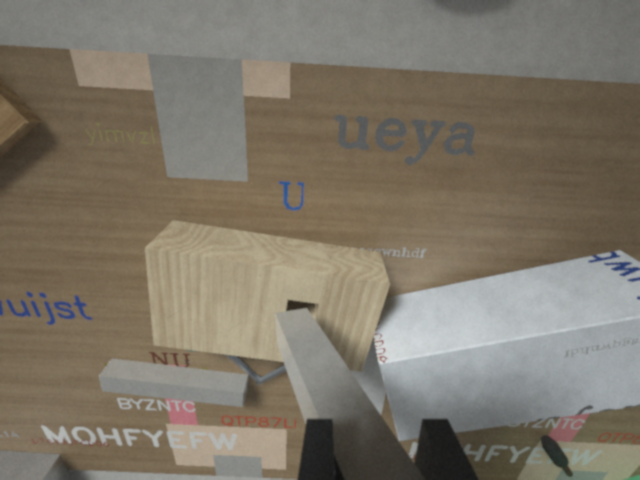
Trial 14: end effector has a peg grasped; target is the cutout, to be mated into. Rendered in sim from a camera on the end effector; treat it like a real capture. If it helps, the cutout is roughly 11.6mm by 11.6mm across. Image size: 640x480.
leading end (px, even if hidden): [291, 324]
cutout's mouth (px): [301, 313]
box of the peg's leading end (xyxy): [276, 309, 305, 340]
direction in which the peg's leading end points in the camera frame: [-0.29, -0.16, 0.94]
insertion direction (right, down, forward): [0.01, -0.46, 0.89]
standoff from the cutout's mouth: 11.2 mm
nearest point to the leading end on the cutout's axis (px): [299, 335]
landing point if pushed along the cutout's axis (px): [294, 304]
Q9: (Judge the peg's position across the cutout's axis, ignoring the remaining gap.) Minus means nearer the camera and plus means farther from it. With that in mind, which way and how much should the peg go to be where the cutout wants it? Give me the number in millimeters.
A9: +4.3 mm
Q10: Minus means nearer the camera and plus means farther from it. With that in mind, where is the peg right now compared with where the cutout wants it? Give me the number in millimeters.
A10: -4.3 mm
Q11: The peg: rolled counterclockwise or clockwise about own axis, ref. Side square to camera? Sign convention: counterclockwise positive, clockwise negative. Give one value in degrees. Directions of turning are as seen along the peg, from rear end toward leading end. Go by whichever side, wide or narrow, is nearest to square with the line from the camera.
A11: -21
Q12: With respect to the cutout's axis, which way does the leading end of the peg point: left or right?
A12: left
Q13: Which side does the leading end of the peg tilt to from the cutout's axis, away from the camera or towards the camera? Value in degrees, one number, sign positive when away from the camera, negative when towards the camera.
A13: 19
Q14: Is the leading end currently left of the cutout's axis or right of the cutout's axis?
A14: left
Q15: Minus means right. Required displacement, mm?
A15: -2.9 mm
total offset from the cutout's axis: 5.2 mm
